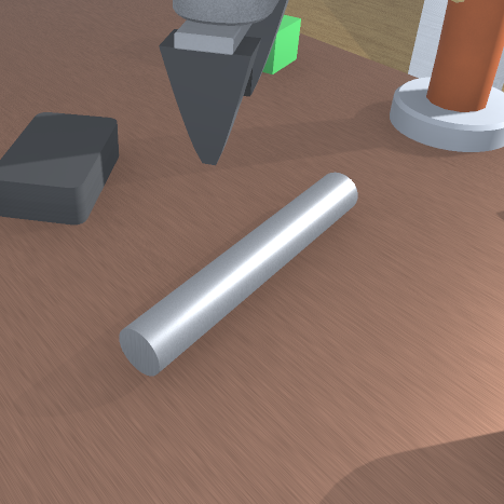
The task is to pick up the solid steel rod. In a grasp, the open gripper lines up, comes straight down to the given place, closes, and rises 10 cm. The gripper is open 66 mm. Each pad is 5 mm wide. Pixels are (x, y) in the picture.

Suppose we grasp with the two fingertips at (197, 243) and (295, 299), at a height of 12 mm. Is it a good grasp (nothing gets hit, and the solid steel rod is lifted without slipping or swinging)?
Yes
